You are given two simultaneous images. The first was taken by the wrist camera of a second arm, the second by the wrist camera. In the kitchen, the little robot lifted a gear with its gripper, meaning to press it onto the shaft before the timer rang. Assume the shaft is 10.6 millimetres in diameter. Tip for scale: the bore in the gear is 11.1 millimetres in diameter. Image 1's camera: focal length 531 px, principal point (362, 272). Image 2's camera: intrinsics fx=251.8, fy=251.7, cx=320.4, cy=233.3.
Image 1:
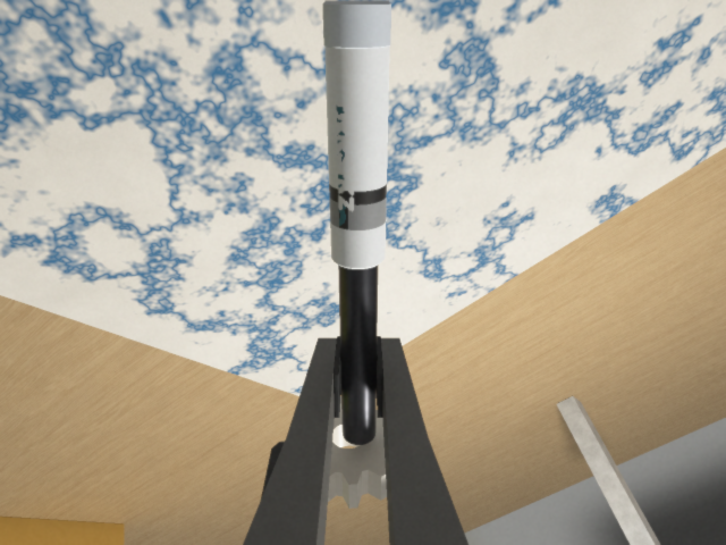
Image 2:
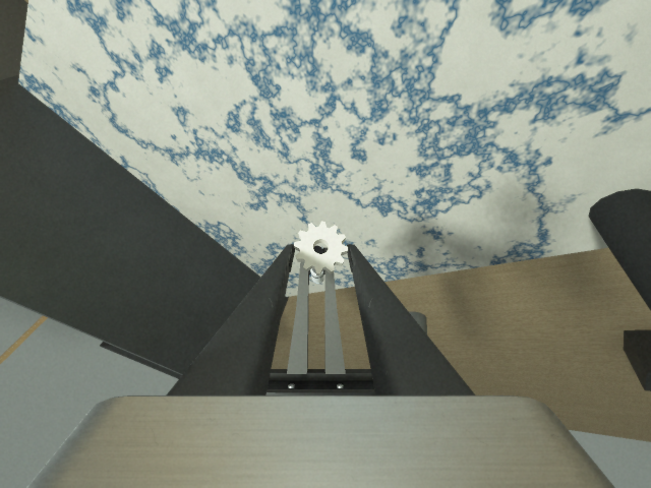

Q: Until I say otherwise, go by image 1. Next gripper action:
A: Shift the gear 3.3 mm to the right and 1.1 mm toward the viewer. Then slide it straight on.
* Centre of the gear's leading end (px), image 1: (348, 435)
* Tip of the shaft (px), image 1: (359, 432)
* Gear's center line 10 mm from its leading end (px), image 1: (348, 458)
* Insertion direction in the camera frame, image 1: [0.00, -0.89, -0.47]
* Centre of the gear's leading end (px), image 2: (320, 250)
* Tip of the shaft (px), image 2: (316, 252)
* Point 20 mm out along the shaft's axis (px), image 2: (315, 244)
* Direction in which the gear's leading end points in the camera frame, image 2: [0.00, 0.33, 0.95]
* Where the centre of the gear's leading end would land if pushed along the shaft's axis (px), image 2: (320, 251)
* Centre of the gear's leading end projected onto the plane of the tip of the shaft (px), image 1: (348, 430)
